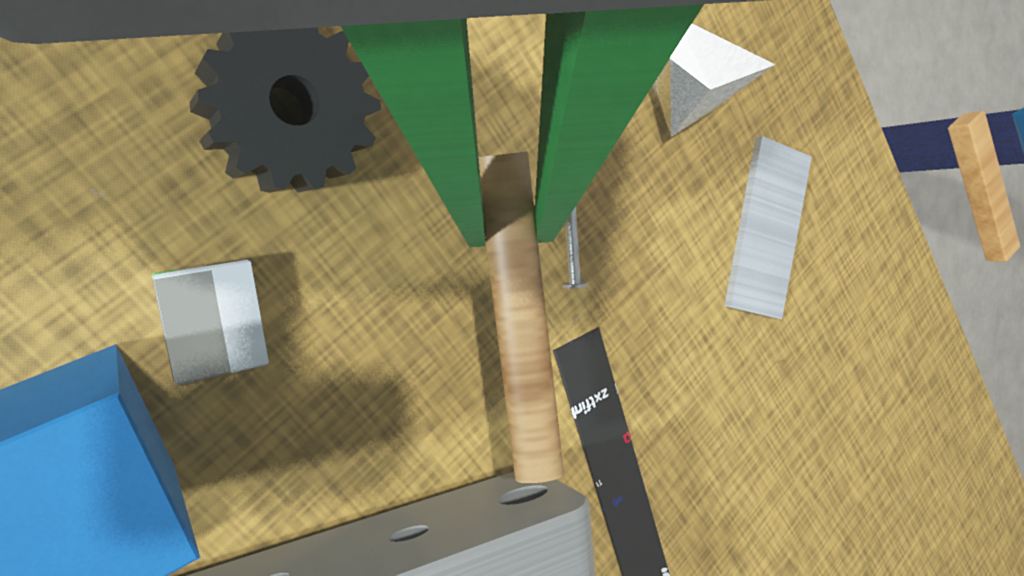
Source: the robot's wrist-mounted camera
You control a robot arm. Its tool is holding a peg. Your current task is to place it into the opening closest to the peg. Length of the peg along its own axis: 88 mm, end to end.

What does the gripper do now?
Twist the peg 28 degrees anticlockwise, as seen from its tail end. Shift the peg 5.1 mm to the left and 3.4 mm further from the camera. Then slide it straight in.
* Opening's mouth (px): [523, 494]
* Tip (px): [539, 476]
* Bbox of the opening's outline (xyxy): [498, 485, 547, 504]
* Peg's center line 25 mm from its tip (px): [529, 389]
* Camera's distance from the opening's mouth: 20.9 cm
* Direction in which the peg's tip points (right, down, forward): [0.12, 0.98, 0.15]
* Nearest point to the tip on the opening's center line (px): [521, 473]
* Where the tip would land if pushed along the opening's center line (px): [541, 498]
